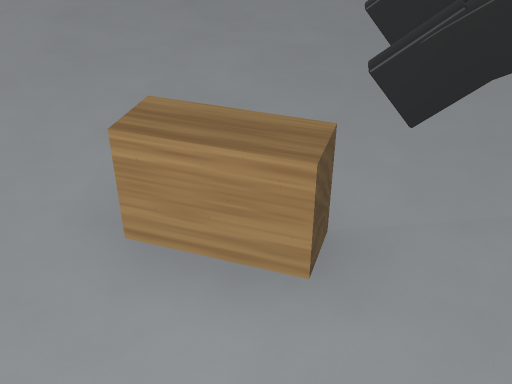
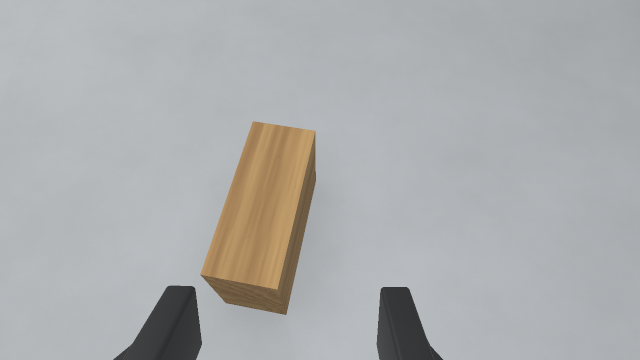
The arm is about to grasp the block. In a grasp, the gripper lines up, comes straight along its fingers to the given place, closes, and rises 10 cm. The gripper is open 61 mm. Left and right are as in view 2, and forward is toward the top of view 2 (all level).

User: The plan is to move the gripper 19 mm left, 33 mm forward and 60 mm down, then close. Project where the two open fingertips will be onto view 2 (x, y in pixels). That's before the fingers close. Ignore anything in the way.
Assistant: [201, 273] and [320, 273]

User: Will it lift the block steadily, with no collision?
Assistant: Yes.
